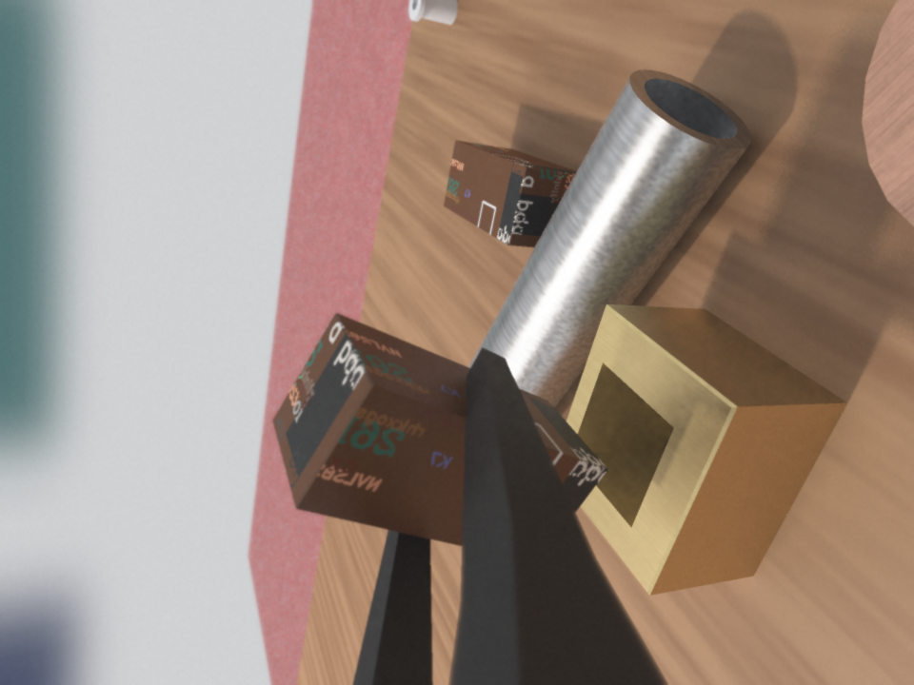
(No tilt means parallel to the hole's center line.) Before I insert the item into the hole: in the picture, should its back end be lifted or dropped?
Dropped

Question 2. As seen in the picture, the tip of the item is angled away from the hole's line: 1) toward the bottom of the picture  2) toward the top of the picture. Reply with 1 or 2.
1

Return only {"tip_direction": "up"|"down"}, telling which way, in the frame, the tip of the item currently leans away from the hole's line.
{"tip_direction": "down"}

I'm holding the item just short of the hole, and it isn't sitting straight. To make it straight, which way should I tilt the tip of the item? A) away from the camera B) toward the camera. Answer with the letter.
B

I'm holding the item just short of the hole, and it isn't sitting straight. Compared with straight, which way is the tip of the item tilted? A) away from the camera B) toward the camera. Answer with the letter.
A

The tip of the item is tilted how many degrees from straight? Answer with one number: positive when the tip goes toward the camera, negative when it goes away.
-13°

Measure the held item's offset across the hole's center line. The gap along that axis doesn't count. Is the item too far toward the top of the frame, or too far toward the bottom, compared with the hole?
Too far toward the bottom
